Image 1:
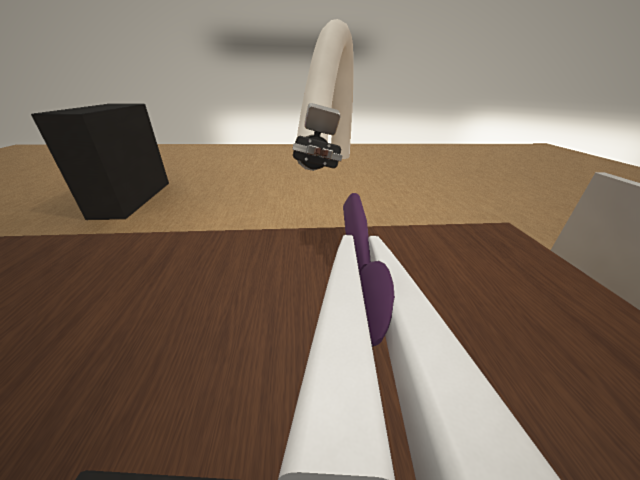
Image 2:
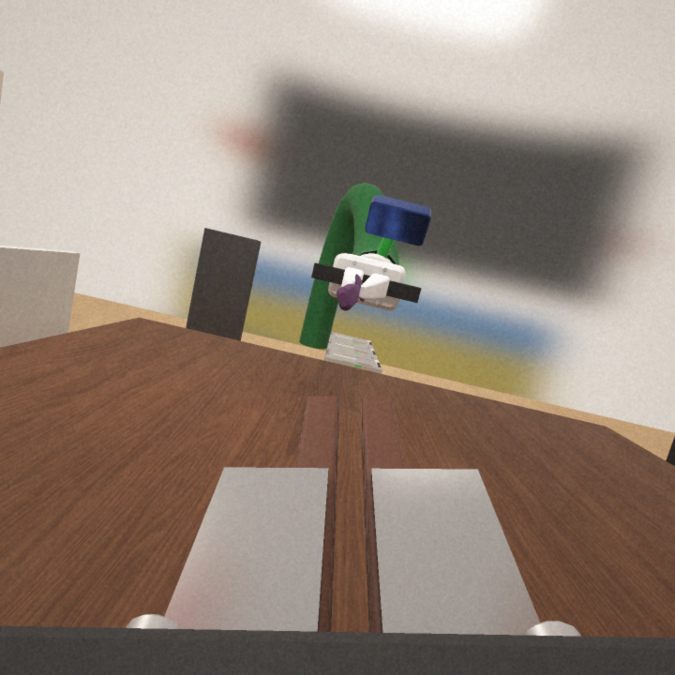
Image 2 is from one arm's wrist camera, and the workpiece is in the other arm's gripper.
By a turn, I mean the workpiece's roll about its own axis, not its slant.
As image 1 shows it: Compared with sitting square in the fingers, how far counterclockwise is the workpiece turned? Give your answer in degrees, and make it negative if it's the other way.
-27

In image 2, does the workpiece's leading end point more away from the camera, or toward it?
toward

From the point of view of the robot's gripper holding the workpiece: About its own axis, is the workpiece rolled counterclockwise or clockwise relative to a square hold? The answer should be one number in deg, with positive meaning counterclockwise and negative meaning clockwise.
-27

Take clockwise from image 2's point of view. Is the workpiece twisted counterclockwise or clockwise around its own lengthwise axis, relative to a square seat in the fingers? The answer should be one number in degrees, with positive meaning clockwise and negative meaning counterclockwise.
-27

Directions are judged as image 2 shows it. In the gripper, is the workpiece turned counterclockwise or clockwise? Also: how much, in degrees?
counterclockwise, 27°
